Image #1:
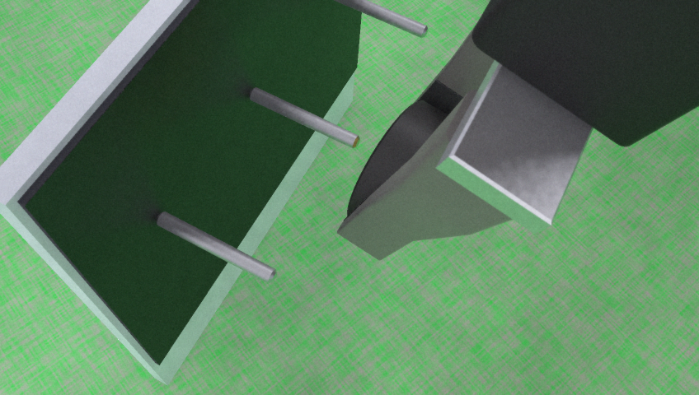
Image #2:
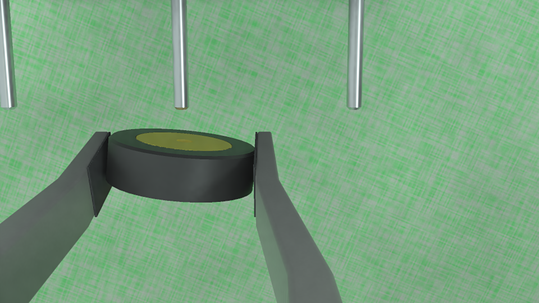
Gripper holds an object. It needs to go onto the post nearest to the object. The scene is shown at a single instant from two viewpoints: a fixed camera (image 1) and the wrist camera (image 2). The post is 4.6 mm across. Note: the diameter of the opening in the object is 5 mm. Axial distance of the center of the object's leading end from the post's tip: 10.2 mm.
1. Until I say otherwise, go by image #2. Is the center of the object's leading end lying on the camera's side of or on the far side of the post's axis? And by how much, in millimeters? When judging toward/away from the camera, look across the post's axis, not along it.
far side, 3 mm
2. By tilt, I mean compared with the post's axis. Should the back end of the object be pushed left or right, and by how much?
Right, 7°
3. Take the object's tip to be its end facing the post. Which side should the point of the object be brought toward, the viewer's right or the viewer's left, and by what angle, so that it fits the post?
The viewer's left, 7°
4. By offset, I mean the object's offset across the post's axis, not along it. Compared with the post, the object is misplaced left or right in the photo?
Right
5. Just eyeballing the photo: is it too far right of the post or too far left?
It's too far right.
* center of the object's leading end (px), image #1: (385, 161)
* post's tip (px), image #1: (358, 143)
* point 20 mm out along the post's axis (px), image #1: (414, 169)
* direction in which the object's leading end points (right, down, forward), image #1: [-0.82, -0.52, 0.23]
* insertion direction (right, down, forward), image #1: [-0.88, -0.43, 0.18]
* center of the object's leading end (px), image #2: (184, 140)
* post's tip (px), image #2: (181, 109)
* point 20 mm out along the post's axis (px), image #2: (183, 174)
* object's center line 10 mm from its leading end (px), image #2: (181, 172)
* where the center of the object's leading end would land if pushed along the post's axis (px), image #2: (183, 108)
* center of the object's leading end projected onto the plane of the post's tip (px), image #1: (357, 148)
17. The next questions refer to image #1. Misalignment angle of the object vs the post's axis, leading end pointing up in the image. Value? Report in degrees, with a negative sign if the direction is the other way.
+6
